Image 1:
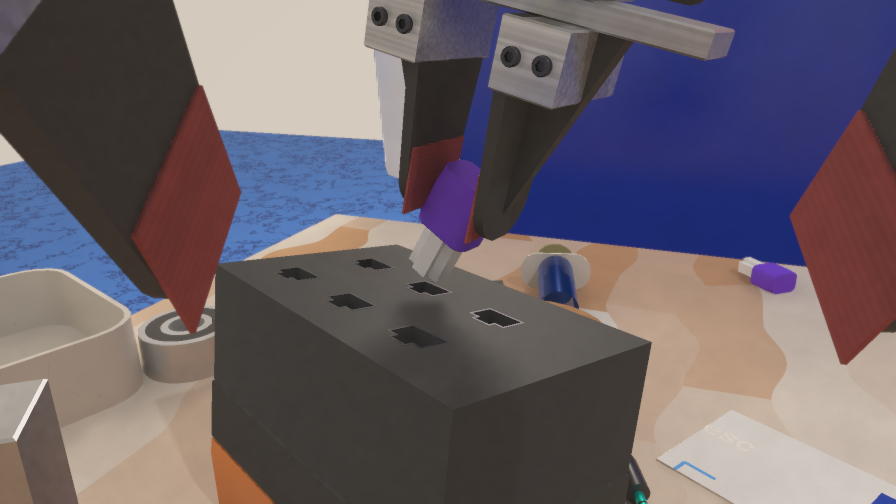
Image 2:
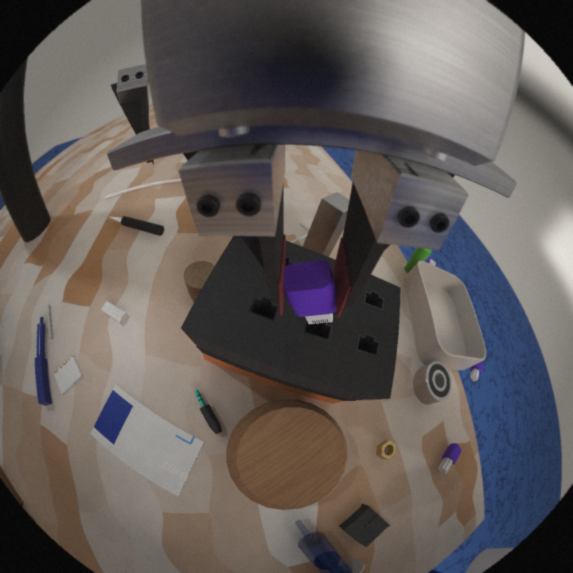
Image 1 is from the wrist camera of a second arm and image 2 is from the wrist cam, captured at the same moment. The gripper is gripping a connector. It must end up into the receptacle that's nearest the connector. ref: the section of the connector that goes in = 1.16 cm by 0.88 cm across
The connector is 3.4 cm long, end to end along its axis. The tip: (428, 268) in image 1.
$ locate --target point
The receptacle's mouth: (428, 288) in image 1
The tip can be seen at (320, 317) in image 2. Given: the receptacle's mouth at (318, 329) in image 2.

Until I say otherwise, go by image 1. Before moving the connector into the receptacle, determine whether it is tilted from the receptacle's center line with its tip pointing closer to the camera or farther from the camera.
farther
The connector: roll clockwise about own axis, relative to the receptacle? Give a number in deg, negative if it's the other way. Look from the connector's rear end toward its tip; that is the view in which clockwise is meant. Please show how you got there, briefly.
Across its tip, its midline runs from (415, 256) to (441, 280)
Matched to the receptacle, that would run from (418, 255) to (438, 281)
So it's rolled about 15° counterclockwise
Answer: -15
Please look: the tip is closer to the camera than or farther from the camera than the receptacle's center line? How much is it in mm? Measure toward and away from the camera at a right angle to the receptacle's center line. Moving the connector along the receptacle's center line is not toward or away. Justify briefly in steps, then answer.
Image 1: tip at (428, 268), receptacle at (428, 288)
Image 2: tip at (320, 317), receptacle at (318, 329)
Let g be the gap along the axis, d the offset away from image 1's camera, and s the offset to the right in image 1
s ≈ -0.7 mm
In image 1 it looks 6.1 mm out along the axis: 0.96 g + 0.3 d = 6.1
In image 2 it looks -3.6 mm across the axis (down is positive): 0.98 d - 0.2 s = -3.6
Solving: g = 7.5 mm, d = -3.8 mm
Answer: 3.8 mm closer
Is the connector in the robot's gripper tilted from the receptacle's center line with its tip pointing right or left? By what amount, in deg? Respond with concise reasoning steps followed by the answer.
Tip at (428, 268)
30 mm back along its center line: (470, 190)
If it were straight, that would be at (437, 170)
The difference has a component of 34.7 px right
At about 3.47 px/mm, that's 34.7 / 3.47 = 10.0 mm
Its rear end leans asin(10.0 / 30) = 19° that way, so its tip points left
Answer: 19 deg left
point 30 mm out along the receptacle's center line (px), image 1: (437, 193)
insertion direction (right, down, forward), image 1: [-0.10, 0.97, 0.24]
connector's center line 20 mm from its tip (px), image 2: (313, 295)
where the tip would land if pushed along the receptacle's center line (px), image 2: (315, 322)
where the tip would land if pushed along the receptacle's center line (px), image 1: (426, 291)
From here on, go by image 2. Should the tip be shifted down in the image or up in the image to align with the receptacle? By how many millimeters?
3.7 mm down
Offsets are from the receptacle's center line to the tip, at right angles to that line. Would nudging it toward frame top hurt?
Yes
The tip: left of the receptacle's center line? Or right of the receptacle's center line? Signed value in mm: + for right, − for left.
-1.4
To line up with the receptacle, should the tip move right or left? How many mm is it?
1.4 mm right
